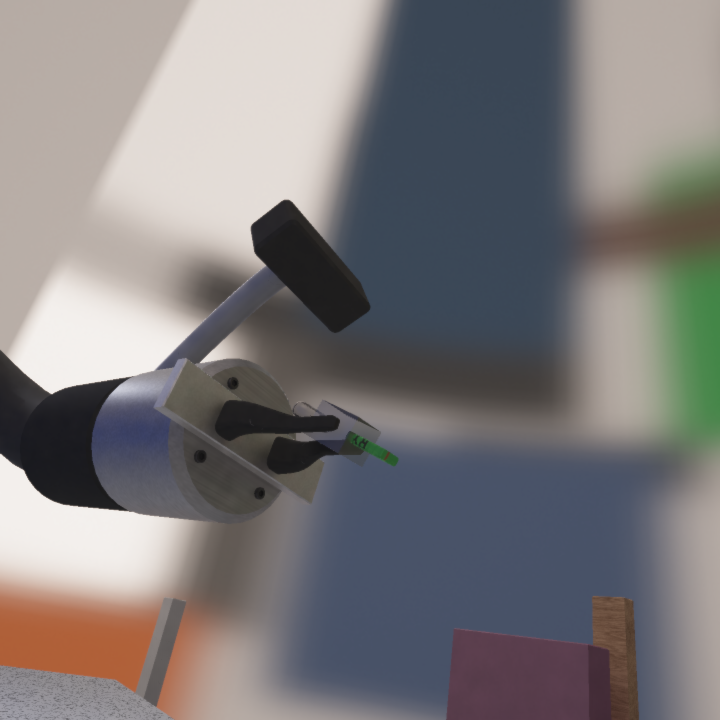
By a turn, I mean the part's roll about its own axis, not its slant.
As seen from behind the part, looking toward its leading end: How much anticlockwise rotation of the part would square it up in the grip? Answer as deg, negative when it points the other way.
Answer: 6
